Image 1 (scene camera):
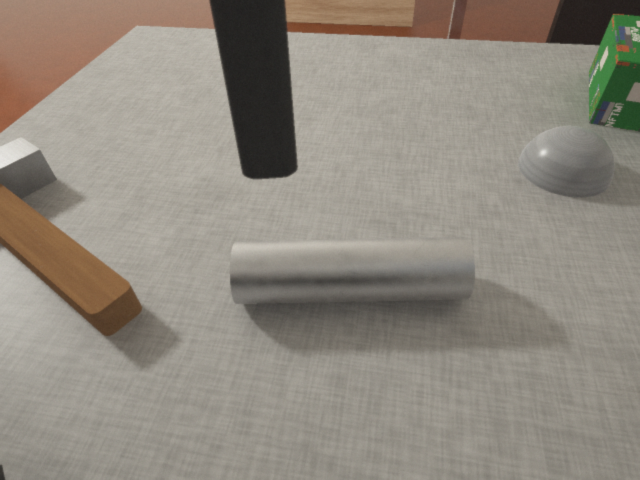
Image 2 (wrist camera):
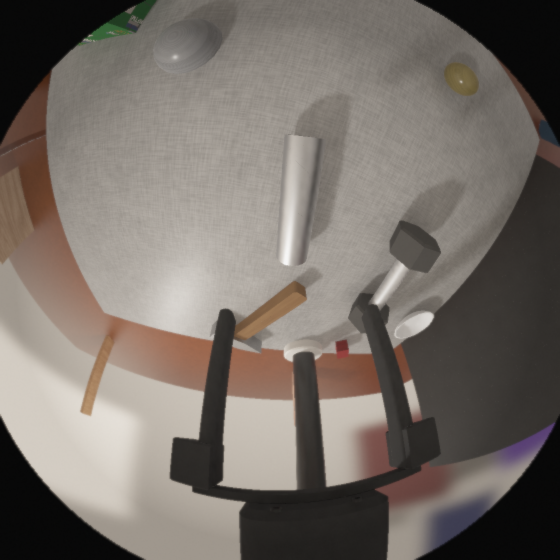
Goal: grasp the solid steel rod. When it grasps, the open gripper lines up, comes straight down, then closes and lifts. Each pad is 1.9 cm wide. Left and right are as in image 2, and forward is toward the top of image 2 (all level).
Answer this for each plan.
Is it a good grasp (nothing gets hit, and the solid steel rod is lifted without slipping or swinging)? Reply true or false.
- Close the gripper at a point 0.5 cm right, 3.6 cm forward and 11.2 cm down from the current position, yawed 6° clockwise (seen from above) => true
